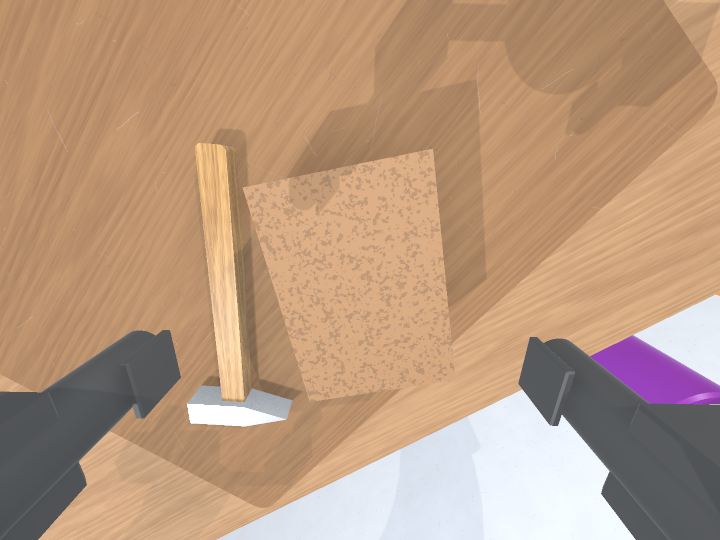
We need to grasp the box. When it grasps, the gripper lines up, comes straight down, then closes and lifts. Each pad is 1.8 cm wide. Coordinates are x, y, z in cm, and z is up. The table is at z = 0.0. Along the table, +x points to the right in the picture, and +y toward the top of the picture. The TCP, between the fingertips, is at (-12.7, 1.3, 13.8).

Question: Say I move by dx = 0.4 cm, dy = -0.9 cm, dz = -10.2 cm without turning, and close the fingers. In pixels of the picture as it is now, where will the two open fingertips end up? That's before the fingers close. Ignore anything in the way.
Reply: (281, 273) and (441, 276)

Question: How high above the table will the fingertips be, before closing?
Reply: 3.6 cm

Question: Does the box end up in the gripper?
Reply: Yes.
